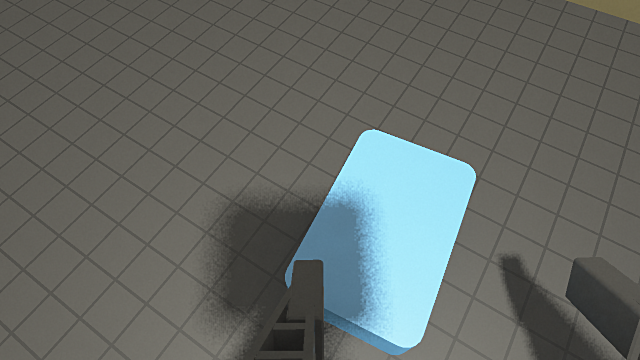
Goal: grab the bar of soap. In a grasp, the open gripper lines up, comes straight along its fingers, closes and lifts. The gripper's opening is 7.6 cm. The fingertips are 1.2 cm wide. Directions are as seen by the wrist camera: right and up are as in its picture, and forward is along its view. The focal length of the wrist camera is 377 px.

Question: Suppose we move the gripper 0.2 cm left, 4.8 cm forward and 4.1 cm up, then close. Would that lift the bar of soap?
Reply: No.

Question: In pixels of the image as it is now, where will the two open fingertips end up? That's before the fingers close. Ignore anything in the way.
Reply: (318, 157) and (492, 155)

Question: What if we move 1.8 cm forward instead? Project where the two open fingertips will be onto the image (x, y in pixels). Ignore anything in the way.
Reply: (323, 266) and (535, 264)

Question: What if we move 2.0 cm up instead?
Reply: (323, 216) and (568, 214)

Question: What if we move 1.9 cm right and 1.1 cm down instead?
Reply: (384, 314) and (629, 312)

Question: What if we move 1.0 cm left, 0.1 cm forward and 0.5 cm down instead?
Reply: (290, 295) and (533, 293)
